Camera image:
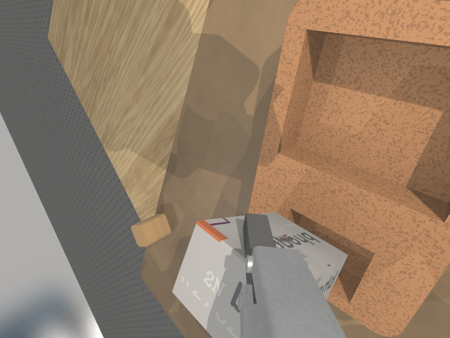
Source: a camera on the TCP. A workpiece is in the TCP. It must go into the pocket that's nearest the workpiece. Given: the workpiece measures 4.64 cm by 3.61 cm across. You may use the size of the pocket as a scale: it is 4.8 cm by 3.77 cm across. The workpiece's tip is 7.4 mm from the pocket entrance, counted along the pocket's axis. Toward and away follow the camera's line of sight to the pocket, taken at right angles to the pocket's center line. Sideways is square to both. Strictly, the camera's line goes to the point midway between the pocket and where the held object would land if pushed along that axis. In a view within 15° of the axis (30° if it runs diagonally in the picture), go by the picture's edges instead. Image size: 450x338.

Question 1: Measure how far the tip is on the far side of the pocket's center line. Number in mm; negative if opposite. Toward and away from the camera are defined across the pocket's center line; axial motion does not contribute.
7.3
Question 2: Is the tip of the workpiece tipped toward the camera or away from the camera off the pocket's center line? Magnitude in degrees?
Away, 17°
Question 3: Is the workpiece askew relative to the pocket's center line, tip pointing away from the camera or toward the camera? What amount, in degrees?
Away, 17°
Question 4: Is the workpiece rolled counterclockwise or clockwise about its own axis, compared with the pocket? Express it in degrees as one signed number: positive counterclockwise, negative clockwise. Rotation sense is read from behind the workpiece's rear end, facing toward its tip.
1
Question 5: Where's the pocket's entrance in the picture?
(319, 254)
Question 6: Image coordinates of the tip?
(297, 258)
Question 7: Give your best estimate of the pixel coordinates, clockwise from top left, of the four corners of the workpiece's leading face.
(276, 214), (346, 255), (319, 309), (257, 261)
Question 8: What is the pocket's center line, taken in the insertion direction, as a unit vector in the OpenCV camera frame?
[0.65, -0.27, 0.71]
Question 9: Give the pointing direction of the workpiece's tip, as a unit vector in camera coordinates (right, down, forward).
[0.63, 0.07, 0.77]
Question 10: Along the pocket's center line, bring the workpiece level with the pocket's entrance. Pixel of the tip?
(302, 252)
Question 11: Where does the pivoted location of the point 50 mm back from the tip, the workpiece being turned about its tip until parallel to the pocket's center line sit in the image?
(245, 313)
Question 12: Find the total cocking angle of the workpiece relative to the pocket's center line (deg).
20°
